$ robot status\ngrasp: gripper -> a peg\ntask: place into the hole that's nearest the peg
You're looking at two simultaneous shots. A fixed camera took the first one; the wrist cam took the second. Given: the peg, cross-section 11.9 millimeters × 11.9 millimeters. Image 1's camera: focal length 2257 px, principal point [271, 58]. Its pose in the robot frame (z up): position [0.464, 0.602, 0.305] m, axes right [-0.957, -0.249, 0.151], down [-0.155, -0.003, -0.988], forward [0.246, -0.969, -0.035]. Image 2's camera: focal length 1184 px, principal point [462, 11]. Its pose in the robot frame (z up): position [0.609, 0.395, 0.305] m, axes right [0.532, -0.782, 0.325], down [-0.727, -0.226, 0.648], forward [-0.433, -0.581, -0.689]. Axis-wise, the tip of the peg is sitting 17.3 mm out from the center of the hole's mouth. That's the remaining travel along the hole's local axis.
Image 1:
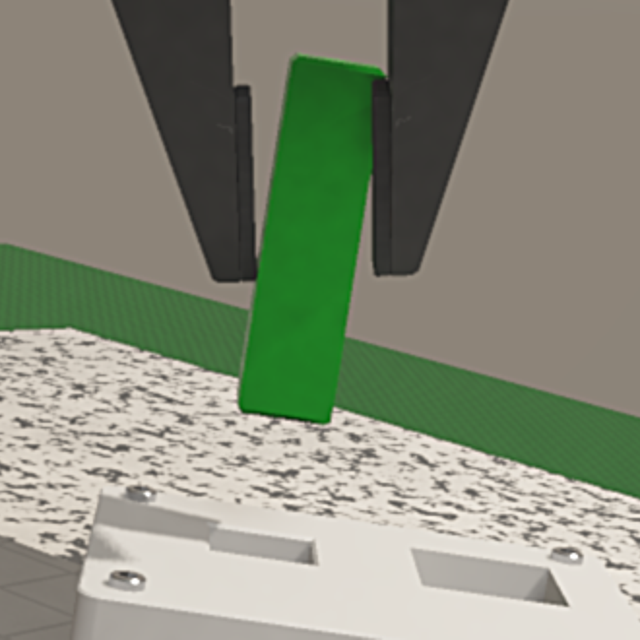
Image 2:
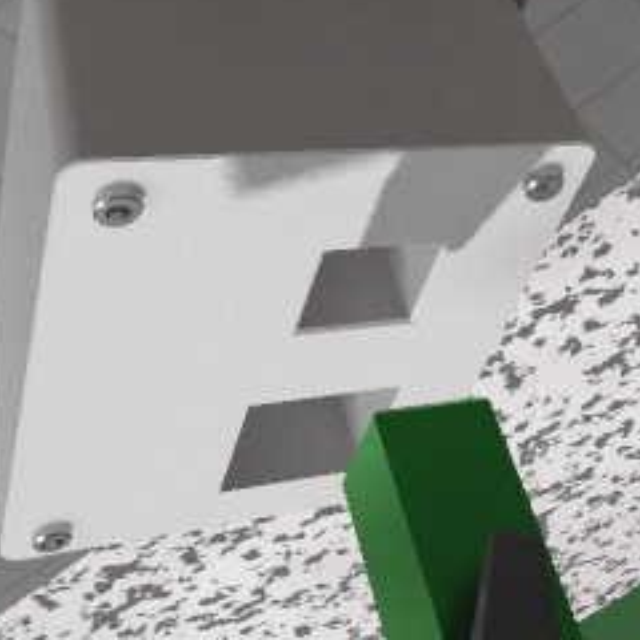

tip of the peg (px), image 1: [282, 412]
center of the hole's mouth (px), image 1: [261, 543]
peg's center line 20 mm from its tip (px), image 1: [306, 257]
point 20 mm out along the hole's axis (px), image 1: [285, 390]
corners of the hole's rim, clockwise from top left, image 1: [210, 523], [311, 538], [315, 564], [209, 549]
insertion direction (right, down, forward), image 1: [-0.15, 0.99, 0.04]
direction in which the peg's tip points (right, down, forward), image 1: [-0.16, 0.99, 0.03]
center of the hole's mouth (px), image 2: [370, 289]
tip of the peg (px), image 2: [412, 433]
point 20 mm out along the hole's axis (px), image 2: [427, 458]
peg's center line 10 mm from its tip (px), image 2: [445, 531]
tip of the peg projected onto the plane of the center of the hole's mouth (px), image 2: [364, 289]
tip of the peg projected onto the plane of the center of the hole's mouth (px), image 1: [261, 545]

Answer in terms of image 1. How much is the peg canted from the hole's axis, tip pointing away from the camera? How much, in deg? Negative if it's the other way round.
-0.3

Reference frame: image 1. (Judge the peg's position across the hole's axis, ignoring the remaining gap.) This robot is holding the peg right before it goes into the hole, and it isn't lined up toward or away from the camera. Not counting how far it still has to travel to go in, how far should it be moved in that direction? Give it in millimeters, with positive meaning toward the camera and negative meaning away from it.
-1 mm
